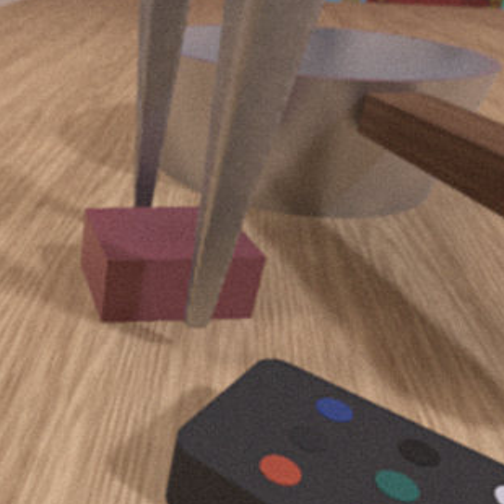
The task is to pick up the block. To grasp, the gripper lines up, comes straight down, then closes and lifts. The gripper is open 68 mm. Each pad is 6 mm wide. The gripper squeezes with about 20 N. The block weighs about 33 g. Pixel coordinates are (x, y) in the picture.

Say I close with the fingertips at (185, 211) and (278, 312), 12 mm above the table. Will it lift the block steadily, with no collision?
Yes
